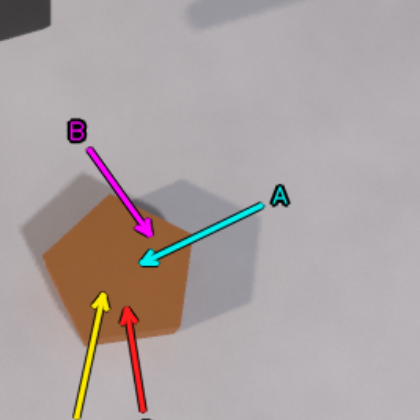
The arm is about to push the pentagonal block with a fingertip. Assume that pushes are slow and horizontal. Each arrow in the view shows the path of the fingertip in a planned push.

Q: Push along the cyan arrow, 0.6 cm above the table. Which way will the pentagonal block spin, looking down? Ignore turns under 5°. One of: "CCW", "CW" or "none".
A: none
